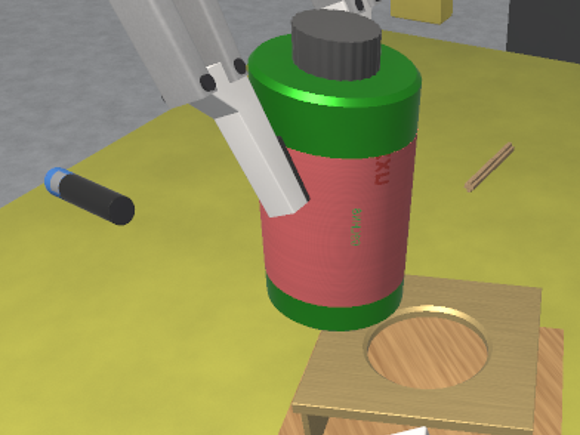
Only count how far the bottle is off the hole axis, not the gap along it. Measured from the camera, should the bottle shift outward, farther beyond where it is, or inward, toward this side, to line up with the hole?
Outward
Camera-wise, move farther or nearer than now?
Farther
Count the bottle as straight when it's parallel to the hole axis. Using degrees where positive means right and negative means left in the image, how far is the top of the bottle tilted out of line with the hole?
6°
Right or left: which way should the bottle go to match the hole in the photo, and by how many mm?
Right, 42 mm
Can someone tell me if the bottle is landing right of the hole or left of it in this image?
It's landing left of it.
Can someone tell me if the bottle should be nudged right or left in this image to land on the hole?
It should be nudged right.
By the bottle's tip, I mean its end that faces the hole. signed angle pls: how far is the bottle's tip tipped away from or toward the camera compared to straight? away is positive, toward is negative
+2°
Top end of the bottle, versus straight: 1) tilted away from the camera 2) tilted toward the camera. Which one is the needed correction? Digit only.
1
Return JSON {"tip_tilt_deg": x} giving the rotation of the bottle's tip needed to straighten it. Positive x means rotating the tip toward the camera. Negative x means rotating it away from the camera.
{"tip_tilt_deg": 2}
